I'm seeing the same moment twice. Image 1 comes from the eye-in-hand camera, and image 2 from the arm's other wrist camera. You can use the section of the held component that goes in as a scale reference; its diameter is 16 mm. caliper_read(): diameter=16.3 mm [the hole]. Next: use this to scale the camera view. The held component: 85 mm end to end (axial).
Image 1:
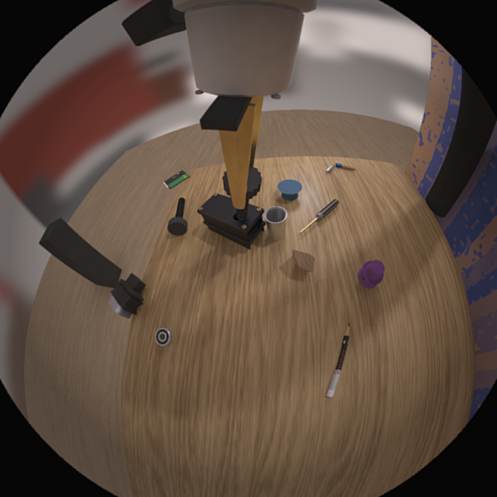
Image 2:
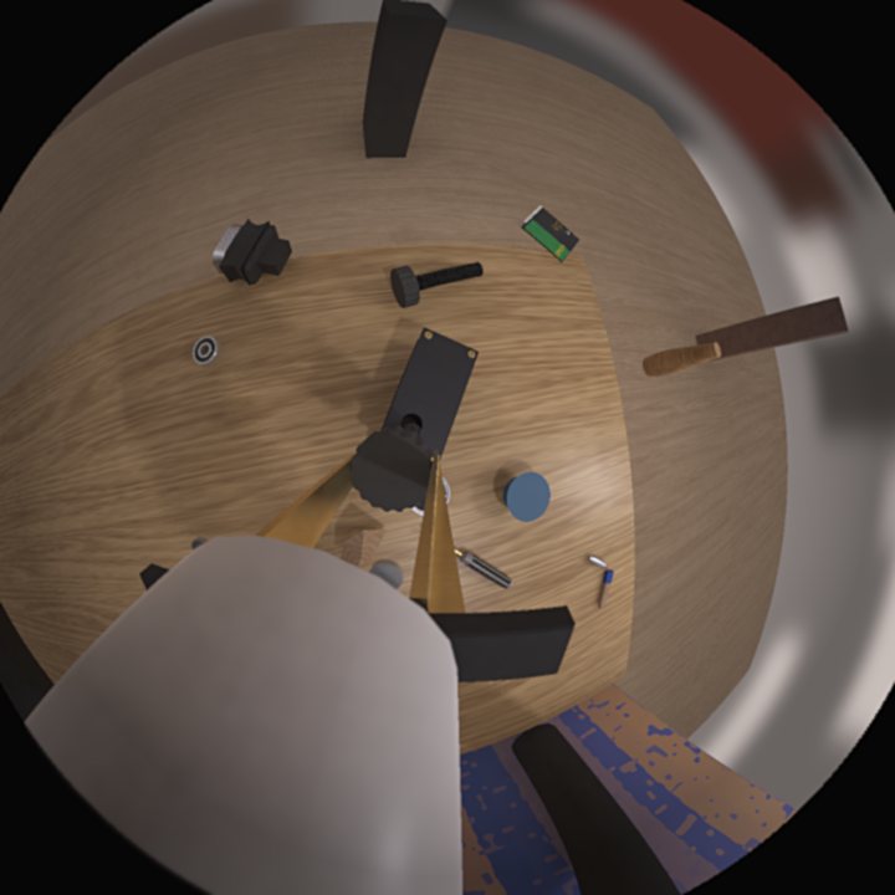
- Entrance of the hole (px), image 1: (238, 216)
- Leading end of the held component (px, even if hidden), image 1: (242, 215)
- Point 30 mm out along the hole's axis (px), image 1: (233, 200)
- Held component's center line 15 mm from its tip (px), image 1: (242, 210)
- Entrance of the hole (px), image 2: (411, 424)
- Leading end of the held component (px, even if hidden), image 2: (411, 433)
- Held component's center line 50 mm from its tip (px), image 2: (401, 452)
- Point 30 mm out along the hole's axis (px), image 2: (419, 420)
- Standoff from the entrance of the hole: 3.2 mm
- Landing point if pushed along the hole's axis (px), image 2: (410, 434)
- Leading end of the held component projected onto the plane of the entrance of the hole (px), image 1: (243, 217)
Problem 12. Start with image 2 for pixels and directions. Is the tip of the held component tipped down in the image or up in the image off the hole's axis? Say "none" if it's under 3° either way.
Up
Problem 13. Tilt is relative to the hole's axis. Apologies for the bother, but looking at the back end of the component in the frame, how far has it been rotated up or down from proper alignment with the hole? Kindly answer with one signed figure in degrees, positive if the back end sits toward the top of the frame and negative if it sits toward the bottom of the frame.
-14.8°
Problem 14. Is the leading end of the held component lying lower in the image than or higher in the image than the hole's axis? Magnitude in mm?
Lower, 7.2 mm
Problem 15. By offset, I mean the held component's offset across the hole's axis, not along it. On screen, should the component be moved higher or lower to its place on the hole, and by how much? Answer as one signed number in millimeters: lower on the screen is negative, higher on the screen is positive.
+7.2 mm
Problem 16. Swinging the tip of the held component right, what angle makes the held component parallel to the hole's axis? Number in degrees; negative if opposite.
-14.6
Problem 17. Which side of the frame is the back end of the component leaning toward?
Left
